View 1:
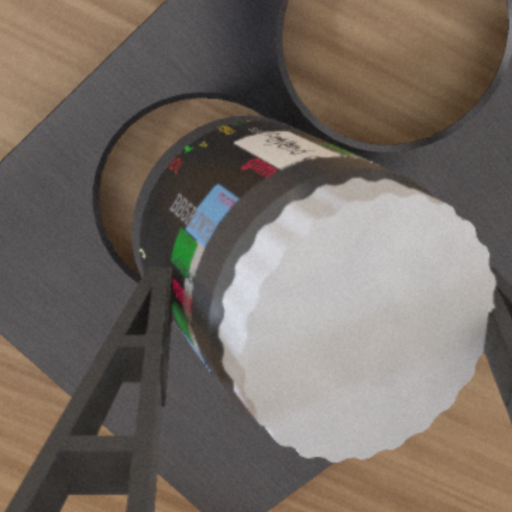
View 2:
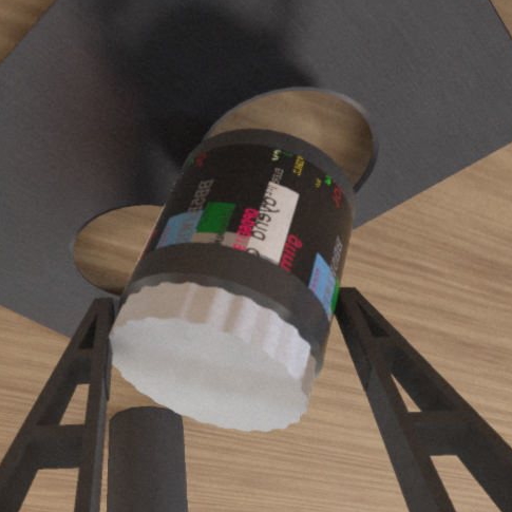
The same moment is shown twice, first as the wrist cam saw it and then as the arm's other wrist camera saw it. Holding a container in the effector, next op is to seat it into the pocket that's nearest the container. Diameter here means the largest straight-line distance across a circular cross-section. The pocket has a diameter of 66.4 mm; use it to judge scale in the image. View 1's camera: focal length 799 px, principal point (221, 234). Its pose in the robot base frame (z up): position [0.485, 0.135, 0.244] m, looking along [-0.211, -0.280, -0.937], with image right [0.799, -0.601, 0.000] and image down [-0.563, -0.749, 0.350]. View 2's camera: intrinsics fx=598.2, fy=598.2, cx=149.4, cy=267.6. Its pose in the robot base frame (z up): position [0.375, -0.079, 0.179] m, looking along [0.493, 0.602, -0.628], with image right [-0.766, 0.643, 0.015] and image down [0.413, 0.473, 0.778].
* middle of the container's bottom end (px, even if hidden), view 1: (235, 222)
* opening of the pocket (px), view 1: (203, 203)
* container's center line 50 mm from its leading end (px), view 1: (312, 284)
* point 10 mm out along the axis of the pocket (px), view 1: (203, 214)
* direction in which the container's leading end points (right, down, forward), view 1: [-0.36, -0.31, 0.88]
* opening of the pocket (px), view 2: (284, 165)
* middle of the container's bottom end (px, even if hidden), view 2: (265, 196)
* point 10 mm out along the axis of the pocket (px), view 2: (288, 183)
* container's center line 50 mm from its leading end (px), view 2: (228, 303)
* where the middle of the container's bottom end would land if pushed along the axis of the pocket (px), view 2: (259, 166)
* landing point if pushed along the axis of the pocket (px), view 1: (234, 204)
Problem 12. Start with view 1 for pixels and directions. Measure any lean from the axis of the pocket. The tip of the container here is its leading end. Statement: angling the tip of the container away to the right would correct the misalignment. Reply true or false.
true
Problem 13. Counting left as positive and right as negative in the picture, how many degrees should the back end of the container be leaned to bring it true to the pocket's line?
21°
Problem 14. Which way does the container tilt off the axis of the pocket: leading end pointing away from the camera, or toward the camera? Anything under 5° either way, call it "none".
none
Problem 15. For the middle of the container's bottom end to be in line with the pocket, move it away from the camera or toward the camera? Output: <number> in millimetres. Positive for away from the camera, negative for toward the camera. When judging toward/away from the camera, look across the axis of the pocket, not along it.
-0.3
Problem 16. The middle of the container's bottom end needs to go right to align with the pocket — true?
no
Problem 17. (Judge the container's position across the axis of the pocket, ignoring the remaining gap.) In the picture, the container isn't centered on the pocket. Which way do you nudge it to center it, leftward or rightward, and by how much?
Leftward, 9.7 mm
